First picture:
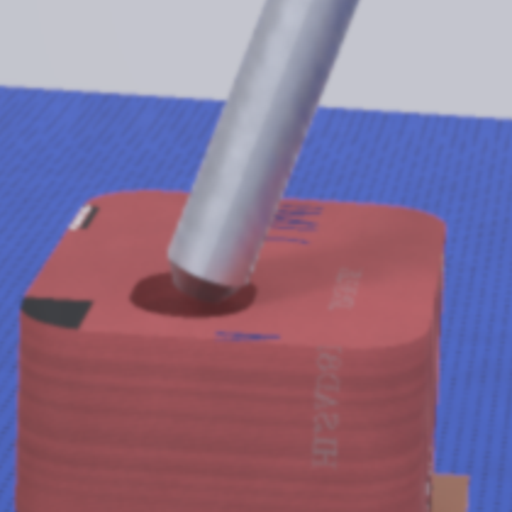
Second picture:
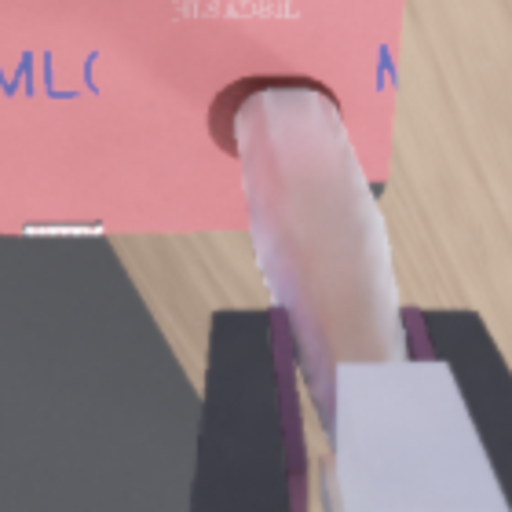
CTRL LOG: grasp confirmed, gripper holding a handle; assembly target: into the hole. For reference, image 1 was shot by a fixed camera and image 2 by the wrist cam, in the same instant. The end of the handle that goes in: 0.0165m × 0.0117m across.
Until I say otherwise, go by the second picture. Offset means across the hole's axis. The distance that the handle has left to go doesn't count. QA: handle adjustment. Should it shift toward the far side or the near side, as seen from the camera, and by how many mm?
Far side, 1 mm

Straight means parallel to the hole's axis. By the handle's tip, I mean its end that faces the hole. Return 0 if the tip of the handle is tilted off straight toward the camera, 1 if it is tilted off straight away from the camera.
1

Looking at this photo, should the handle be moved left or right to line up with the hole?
It should be moved left.

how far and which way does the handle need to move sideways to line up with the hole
2 mm left

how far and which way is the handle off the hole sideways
2 mm right
